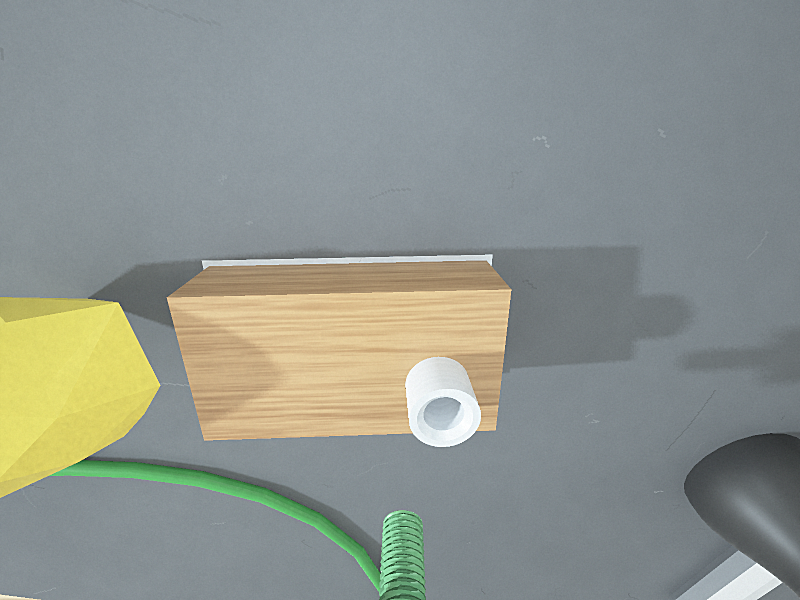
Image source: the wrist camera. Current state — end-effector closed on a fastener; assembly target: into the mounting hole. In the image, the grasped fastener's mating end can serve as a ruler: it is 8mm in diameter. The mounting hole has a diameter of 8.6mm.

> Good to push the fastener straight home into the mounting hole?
No. Tilt the fastener's rear end 4° right and 3° towards the camera, pivoting on its tip. Shift the fastener 11.1 mm right and 15.9 mm towards the camera. Then push it straight in.
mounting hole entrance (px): (445, 418)
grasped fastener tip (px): (402, 522)
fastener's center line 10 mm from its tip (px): (402, 576)
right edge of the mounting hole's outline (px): (465, 416)
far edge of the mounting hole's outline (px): (446, 435)
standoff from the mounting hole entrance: 9.7 mm
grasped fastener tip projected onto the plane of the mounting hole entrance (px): (400, 482)
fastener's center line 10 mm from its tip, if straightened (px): (405, 574)
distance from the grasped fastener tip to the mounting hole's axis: 19.4 mm
